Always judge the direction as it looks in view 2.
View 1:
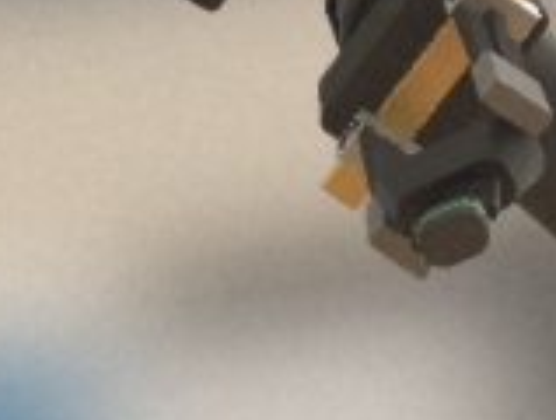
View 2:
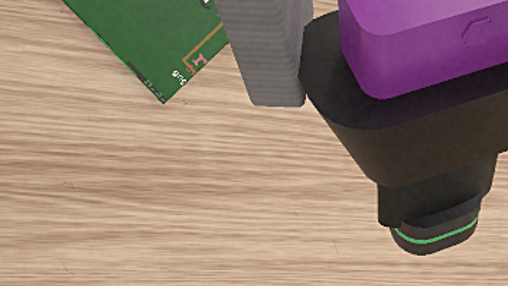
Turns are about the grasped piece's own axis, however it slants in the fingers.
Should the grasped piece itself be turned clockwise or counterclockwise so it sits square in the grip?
clockwise
